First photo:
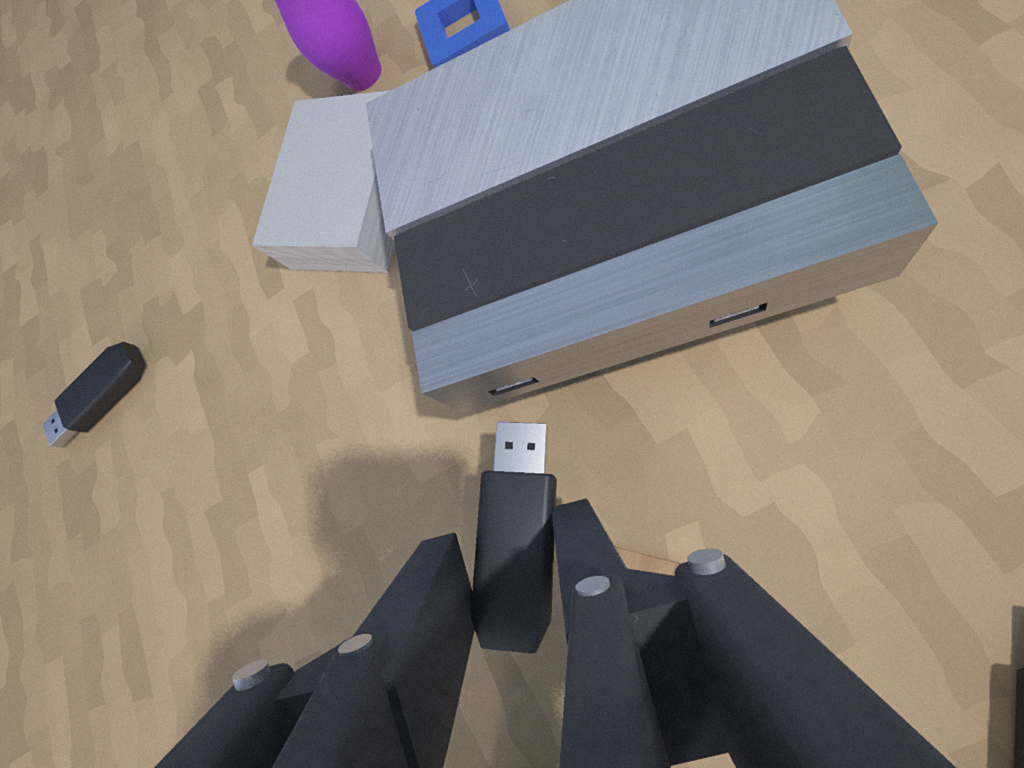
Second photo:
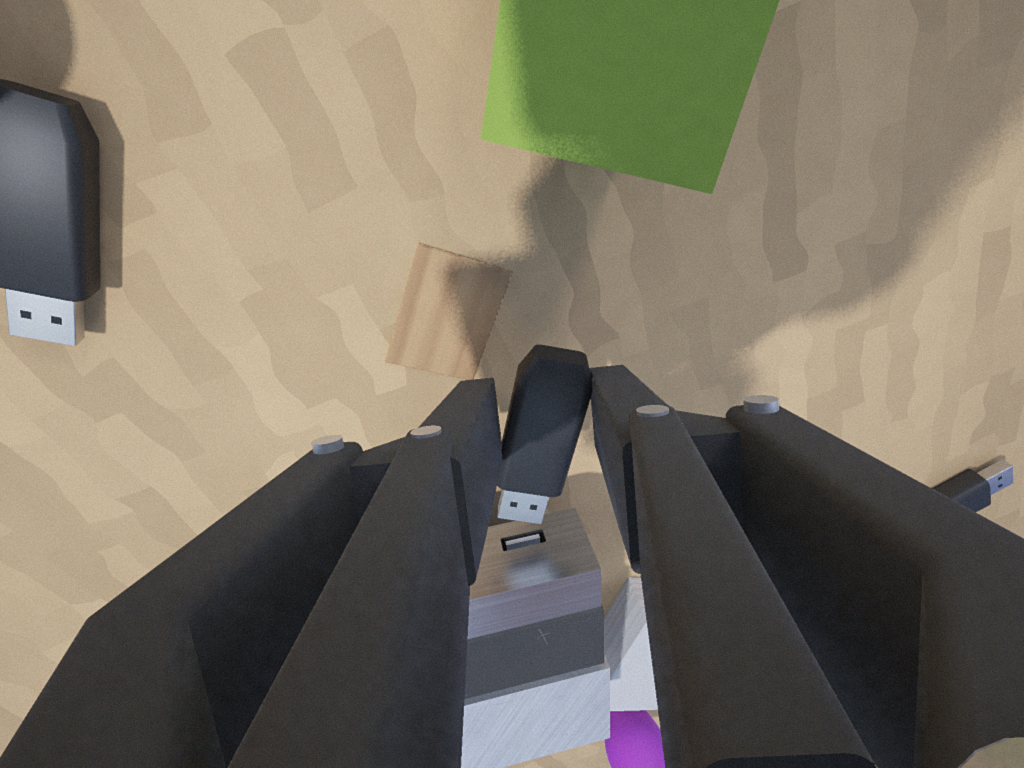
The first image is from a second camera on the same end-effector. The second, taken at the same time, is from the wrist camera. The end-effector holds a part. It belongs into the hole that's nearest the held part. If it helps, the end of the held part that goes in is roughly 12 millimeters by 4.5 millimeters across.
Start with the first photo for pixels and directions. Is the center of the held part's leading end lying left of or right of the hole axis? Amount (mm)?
Right, 0.2 mm
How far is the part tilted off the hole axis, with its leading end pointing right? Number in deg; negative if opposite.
16
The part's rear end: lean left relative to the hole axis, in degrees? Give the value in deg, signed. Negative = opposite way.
16
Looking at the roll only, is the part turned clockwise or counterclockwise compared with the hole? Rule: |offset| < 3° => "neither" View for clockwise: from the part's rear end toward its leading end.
Clockwise
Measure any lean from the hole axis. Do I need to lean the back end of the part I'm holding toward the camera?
Yes.
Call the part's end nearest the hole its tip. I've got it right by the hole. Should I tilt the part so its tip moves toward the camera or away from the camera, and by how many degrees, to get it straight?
Tip away from the camera, 3°
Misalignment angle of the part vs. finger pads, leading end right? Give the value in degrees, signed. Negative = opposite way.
17
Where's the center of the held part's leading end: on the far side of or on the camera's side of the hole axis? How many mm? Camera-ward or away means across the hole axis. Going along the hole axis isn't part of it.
0.0 mm
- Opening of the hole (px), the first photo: (513, 386)
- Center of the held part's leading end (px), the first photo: (522, 423)
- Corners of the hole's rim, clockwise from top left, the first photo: (487, 391), (533, 376), (539, 381), (494, 396)
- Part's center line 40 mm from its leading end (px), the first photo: (512, 600)
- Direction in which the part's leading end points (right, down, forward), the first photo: [0.06, -0.97, 0.25]
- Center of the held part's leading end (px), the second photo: (519, 515)
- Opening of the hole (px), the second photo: (523, 540)
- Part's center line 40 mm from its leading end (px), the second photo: (551, 391)
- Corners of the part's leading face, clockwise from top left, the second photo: (497, 506), (540, 512), (541, 524), (497, 518)
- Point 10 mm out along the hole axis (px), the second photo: (520, 514)
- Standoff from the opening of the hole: 9.7 mm
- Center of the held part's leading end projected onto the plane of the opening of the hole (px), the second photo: (522, 540)
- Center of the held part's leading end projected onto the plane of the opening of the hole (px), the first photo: (514, 386)
